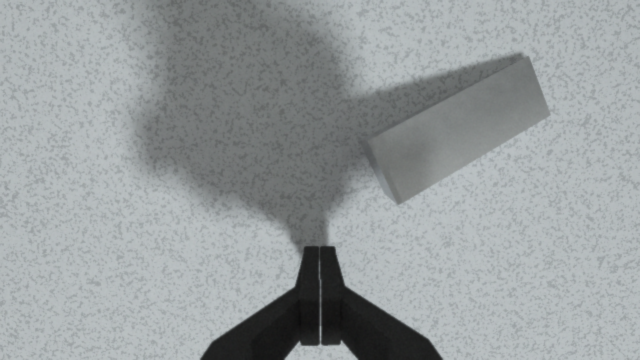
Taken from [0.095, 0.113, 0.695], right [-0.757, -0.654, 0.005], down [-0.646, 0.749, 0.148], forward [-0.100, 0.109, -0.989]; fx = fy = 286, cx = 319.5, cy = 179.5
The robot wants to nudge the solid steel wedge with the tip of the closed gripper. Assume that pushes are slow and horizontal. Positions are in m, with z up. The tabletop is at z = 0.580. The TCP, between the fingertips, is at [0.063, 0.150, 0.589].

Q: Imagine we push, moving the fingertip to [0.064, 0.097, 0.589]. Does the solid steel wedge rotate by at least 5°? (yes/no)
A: no
